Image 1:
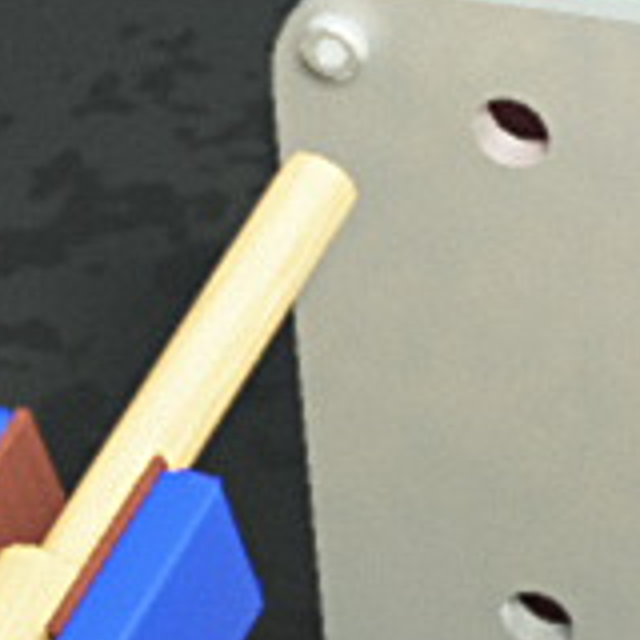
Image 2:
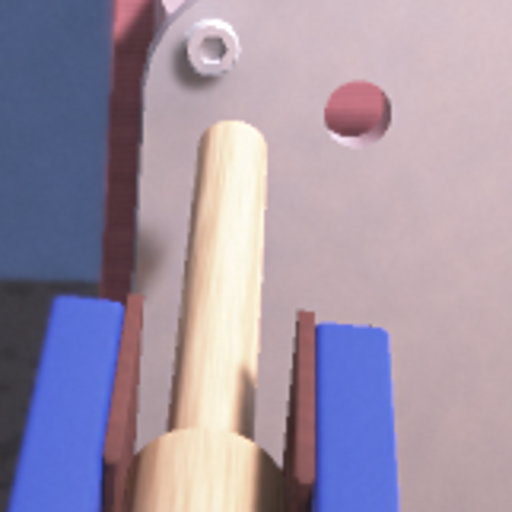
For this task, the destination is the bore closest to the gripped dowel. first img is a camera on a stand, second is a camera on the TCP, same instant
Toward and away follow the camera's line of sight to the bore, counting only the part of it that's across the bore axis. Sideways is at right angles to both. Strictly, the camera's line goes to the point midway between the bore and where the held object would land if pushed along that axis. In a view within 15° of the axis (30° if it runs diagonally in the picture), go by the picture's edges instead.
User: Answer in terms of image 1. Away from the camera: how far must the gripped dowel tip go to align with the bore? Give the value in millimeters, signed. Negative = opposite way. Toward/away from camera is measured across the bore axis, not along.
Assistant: -7.0

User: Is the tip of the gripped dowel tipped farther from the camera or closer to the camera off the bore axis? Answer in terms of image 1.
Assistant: closer

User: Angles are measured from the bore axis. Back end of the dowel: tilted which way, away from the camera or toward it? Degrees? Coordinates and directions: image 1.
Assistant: Away from the camera, 19°
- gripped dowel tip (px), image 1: [320, 181]
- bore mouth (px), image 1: [511, 132]
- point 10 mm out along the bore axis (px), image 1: [465, 206]
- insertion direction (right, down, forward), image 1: [0.38, -0.54, 0.75]
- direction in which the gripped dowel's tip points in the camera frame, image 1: [0.47, -0.73, 0.49]
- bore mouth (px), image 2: [358, 114]
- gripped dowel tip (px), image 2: [232, 150]
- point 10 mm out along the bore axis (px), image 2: [382, 147]
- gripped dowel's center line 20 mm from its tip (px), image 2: [220, 302]
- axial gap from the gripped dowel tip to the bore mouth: 8.1 mm
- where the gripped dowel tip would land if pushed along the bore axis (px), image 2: [220, 124]
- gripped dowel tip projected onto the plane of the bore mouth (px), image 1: [359, 122]
